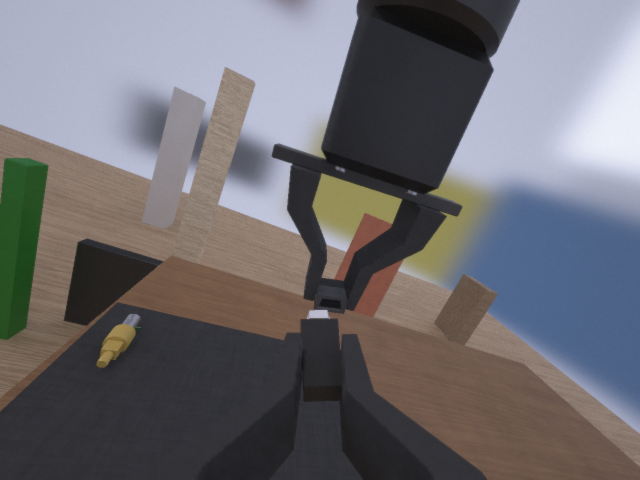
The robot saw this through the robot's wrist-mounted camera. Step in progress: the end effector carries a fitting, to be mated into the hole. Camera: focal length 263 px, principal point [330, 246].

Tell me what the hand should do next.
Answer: Turn the fitting 8 degrees clockwise, as seen from its rear end. Move the fitting 6.4 mm right and 1.6 mm farther from the camera. Then push it straight in.
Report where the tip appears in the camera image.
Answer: [318, 313]
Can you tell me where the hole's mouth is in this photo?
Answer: [330, 304]
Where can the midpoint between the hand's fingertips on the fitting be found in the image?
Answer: [321, 359]
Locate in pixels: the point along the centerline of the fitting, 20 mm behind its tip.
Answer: [319, 339]
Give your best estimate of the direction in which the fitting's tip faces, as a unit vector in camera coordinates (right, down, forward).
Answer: [-0.08, -0.31, 0.95]
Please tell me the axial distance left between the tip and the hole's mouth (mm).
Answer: 11.0
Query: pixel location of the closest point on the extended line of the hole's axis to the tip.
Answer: [331, 315]
